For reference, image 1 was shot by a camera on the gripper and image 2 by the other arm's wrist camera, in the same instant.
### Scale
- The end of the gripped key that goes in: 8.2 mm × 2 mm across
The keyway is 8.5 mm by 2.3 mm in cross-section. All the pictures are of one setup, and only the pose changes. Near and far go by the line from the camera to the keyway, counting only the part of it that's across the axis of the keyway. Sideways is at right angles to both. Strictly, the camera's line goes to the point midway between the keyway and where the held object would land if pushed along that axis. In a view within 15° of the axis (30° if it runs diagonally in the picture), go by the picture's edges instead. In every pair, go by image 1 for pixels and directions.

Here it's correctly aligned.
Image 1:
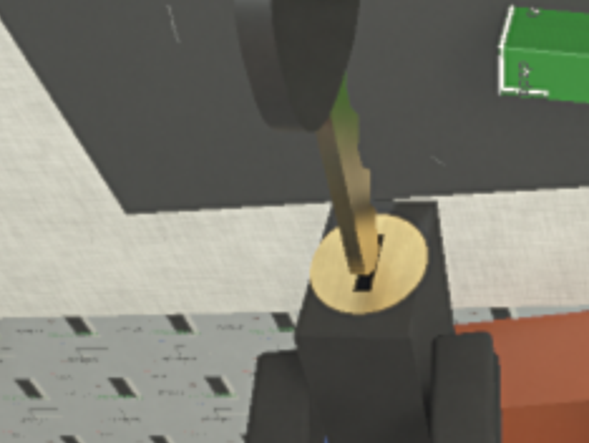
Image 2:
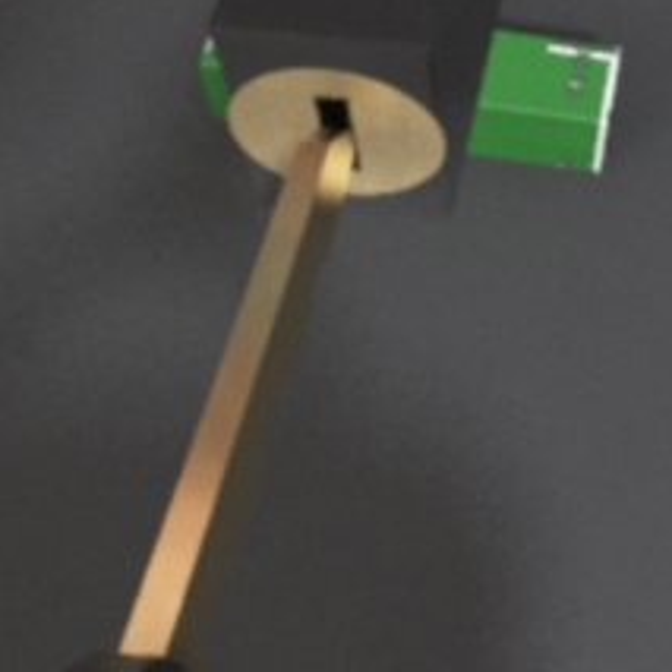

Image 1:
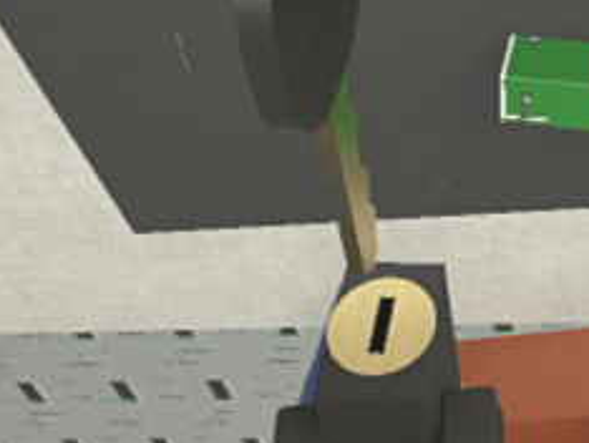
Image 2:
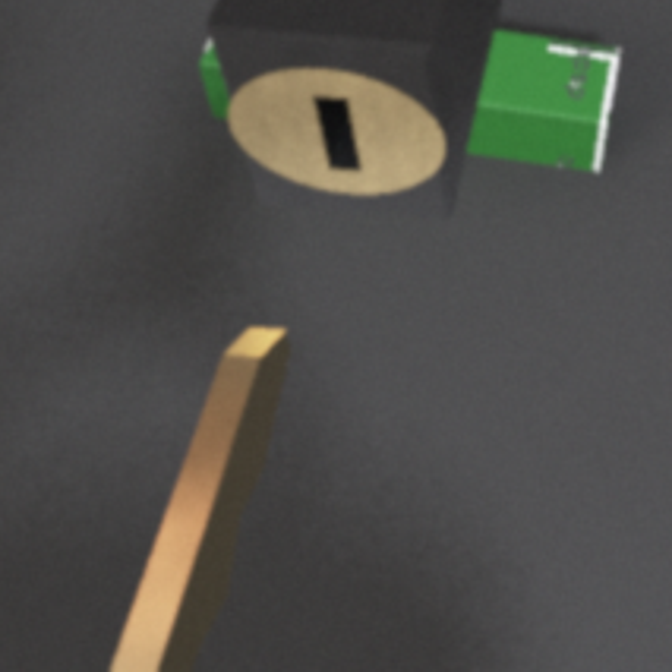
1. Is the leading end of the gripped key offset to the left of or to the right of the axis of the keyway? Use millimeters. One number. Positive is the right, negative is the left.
0.0

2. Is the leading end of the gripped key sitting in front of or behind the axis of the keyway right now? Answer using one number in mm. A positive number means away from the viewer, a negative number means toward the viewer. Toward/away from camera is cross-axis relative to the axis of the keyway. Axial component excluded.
0.0

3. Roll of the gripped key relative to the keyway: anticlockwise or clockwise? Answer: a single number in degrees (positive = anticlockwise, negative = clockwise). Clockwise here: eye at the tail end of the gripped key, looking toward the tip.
0

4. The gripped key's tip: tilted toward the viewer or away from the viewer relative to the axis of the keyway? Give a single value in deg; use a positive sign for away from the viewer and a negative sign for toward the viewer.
0

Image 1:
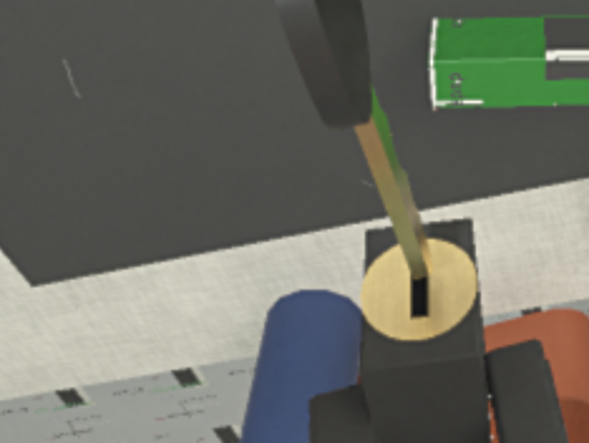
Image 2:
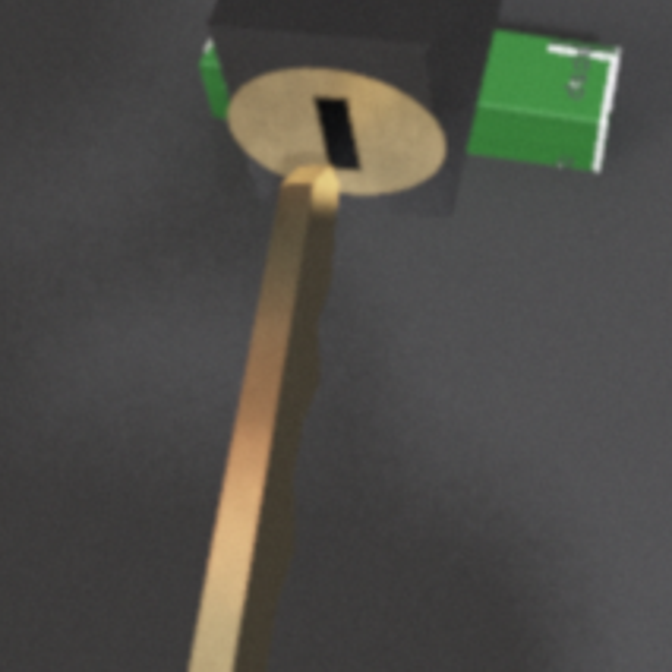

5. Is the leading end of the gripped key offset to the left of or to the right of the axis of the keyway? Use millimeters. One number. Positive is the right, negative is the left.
+1.0

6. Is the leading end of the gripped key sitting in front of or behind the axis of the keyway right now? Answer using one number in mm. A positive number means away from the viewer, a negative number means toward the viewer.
+1.4

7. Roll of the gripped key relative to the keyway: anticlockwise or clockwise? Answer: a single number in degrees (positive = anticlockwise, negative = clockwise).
+5

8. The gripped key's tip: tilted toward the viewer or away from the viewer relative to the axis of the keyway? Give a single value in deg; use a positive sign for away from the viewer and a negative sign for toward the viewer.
-3
